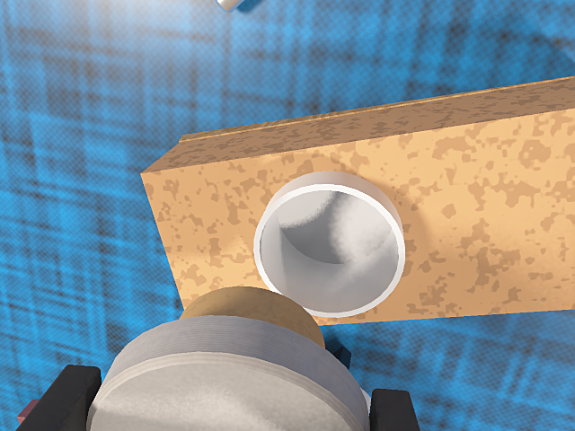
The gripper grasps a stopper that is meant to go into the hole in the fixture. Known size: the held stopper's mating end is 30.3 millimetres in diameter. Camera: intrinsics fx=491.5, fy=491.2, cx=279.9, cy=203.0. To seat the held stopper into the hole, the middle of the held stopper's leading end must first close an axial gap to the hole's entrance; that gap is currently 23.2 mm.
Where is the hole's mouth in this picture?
(327, 254)
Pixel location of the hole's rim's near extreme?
(345, 192)
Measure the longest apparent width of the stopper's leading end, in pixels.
150
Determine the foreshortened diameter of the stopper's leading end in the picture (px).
110
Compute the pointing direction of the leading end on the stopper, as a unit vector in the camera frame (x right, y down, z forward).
[0.09, -0.47, 0.88]
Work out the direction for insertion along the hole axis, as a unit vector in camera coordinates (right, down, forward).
[0.17, -0.39, 0.90]
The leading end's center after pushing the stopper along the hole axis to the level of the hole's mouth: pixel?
(272, 280)
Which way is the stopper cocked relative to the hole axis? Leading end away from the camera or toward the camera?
toward
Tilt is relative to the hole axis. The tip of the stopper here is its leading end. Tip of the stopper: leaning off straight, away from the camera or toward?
Toward
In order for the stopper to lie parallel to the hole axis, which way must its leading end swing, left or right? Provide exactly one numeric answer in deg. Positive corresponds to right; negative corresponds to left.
5.3
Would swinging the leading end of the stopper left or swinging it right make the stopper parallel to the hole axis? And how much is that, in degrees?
5.3° right
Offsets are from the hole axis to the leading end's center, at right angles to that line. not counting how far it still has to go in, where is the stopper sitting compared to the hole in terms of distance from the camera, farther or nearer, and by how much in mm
farther, 10.3 mm
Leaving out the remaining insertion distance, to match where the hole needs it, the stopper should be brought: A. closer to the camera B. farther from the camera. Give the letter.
A
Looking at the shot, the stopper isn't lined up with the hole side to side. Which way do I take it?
Right
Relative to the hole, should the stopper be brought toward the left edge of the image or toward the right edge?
It should be brought toward the right edge.
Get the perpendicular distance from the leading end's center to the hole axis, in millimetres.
14.7
